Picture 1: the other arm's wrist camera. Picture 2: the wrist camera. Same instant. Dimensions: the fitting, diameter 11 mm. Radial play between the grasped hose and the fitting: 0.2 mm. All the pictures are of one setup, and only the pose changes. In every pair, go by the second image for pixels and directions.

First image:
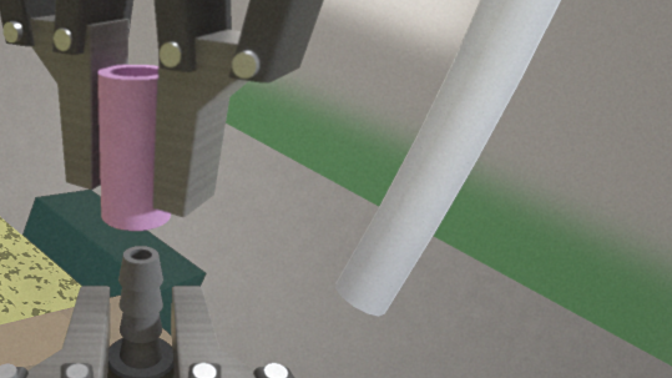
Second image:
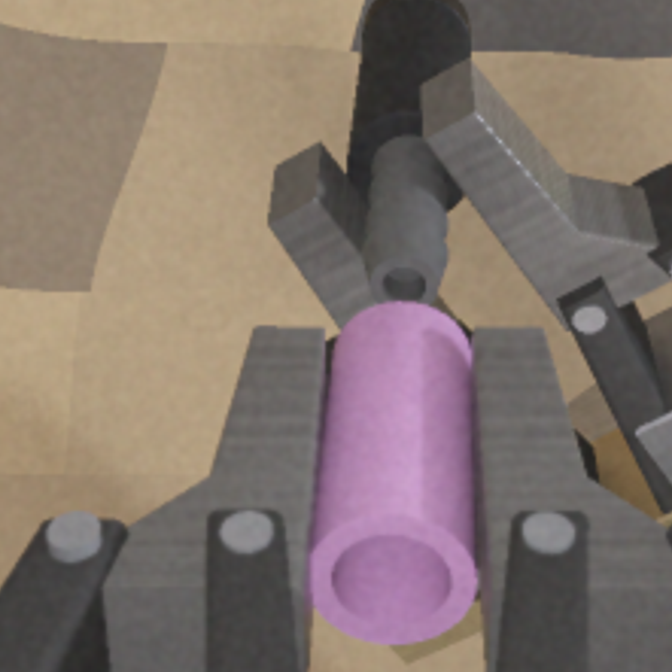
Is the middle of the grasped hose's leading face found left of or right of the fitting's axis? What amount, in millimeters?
0 mm
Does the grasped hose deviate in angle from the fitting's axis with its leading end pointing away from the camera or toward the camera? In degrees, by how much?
0 degrees
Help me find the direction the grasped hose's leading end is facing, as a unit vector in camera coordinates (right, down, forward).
[0.03, -0.39, 0.92]

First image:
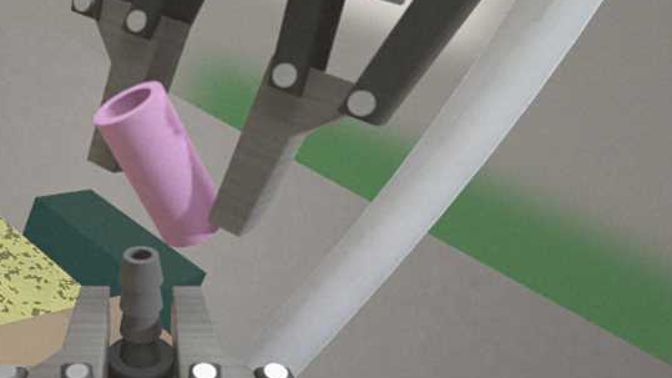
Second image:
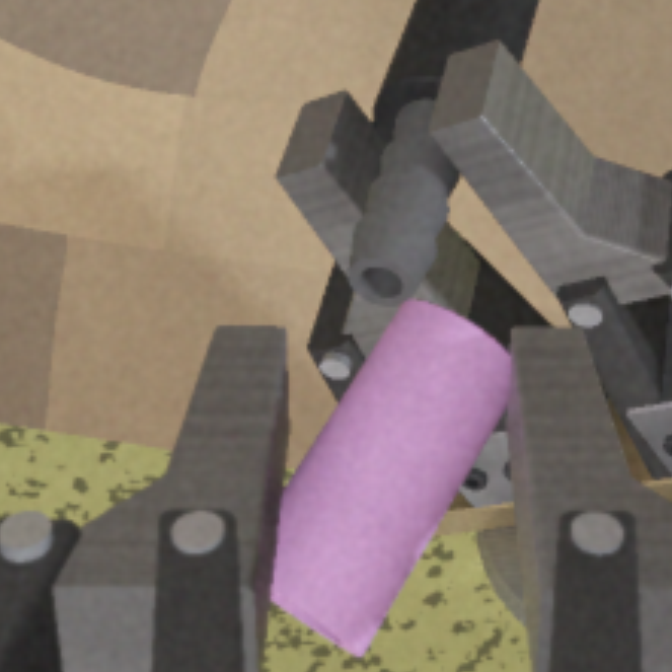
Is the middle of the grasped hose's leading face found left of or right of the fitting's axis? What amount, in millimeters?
Right, 11 mm
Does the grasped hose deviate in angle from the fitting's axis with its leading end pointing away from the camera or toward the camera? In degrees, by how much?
Toward, 24 degrees
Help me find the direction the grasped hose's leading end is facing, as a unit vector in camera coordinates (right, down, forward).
[0.52, -0.74, 0.43]

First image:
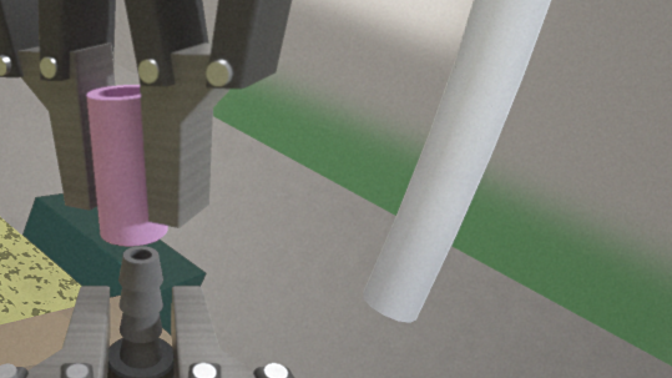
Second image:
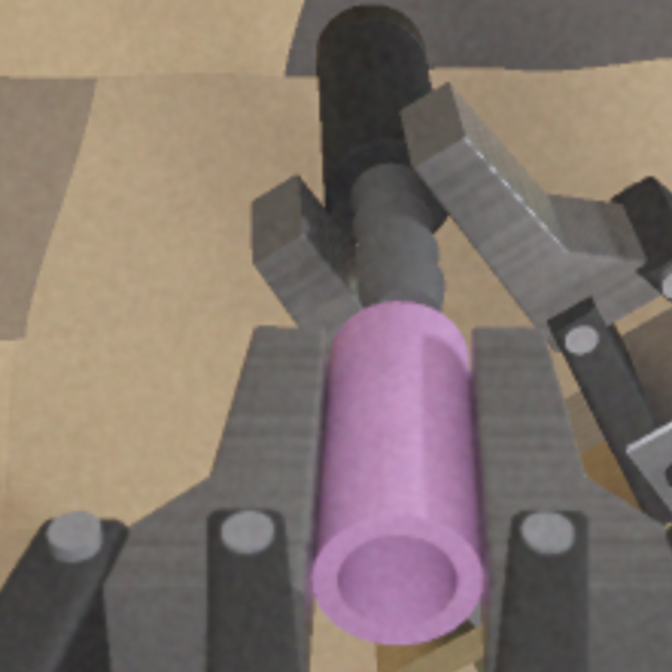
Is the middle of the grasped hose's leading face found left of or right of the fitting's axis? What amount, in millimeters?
Left, 1 mm
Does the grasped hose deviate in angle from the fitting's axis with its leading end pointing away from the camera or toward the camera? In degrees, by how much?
0 degrees
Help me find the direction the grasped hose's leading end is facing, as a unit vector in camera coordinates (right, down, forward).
[0.00, -0.39, 0.92]

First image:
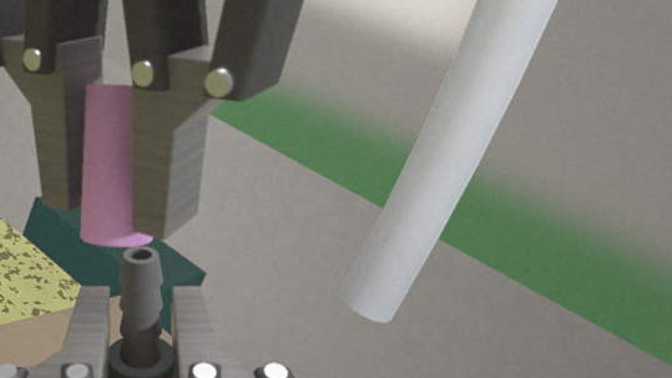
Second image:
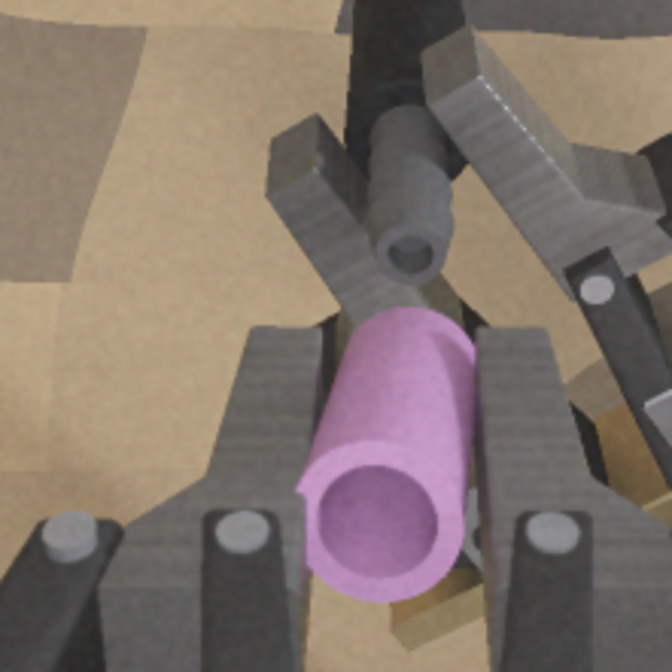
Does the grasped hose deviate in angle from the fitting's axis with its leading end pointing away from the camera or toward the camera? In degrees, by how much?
Away, 14 degrees
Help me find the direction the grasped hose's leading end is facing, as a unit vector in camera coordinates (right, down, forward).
[0.09, -0.16, 0.98]
